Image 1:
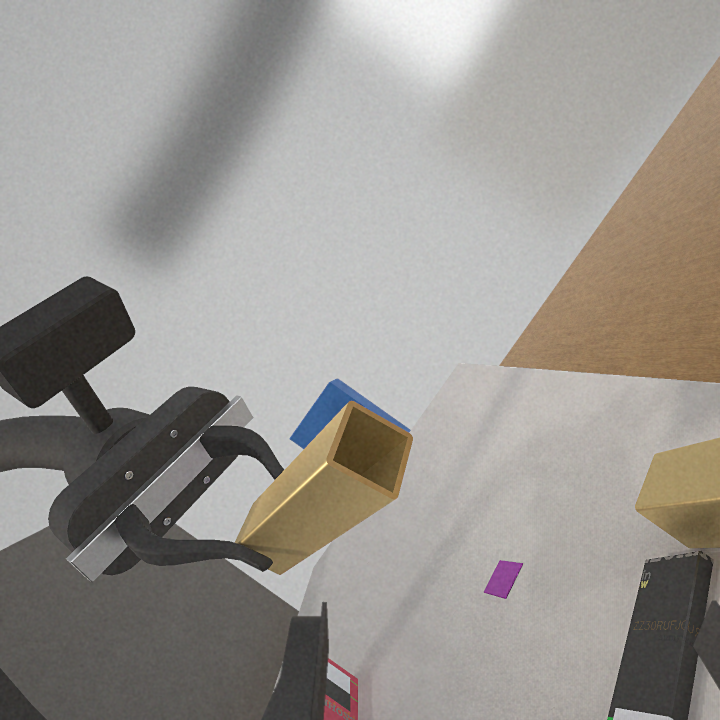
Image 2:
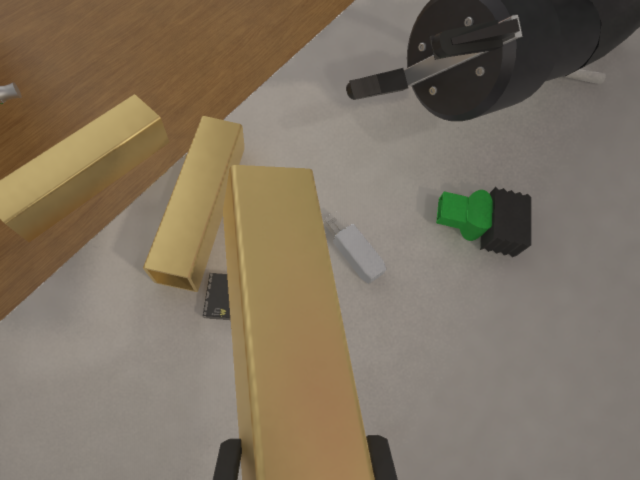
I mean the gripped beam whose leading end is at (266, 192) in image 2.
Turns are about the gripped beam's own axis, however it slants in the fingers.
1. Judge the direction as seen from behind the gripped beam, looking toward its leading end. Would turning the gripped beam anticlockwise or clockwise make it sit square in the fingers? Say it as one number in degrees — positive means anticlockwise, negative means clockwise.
15

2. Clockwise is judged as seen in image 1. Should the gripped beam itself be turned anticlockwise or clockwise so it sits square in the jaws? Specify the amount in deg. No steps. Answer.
15° clockwise

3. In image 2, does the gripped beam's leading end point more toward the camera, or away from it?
Away

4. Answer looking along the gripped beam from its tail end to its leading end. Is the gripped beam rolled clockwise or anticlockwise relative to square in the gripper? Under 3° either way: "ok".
Clockwise

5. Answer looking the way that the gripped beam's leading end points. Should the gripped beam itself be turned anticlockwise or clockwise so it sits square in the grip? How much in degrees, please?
15° anticlockwise
